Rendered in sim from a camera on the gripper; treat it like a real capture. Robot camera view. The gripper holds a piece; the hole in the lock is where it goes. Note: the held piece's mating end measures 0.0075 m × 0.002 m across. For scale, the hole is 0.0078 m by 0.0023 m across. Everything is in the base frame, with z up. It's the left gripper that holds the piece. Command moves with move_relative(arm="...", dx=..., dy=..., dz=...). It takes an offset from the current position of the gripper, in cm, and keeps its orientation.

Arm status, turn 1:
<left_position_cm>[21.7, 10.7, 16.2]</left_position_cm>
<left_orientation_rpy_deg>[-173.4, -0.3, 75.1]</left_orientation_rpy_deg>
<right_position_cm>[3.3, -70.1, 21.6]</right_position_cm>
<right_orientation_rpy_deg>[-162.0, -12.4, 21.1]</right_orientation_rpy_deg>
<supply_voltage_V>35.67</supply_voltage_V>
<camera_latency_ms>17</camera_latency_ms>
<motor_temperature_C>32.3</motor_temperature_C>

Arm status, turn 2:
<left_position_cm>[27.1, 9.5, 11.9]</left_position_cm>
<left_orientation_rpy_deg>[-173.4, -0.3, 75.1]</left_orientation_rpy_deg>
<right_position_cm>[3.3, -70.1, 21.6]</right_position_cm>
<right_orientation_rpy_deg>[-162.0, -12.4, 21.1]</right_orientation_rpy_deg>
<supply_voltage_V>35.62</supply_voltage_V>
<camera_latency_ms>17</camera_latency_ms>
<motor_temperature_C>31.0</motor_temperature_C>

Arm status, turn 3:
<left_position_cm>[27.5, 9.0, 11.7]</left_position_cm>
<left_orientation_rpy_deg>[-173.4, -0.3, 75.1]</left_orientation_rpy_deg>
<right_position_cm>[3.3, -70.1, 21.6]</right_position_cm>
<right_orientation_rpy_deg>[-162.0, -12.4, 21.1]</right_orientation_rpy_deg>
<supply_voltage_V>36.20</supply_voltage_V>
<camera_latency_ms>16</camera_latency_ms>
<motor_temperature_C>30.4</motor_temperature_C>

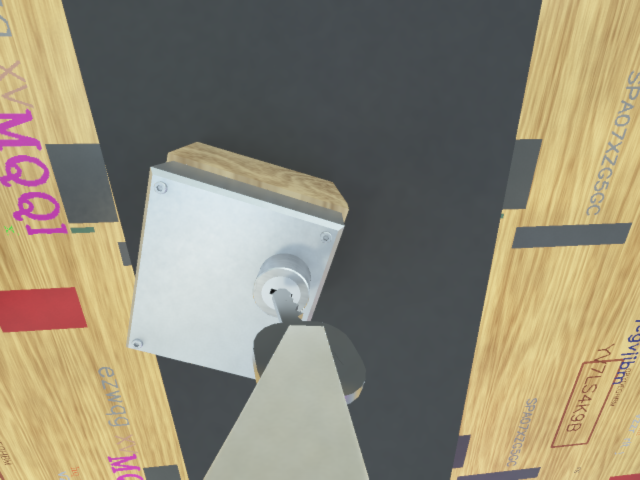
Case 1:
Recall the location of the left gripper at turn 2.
[27.1, 9.5, 11.9]
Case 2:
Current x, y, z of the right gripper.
[3.3, -70.1, 21.6]
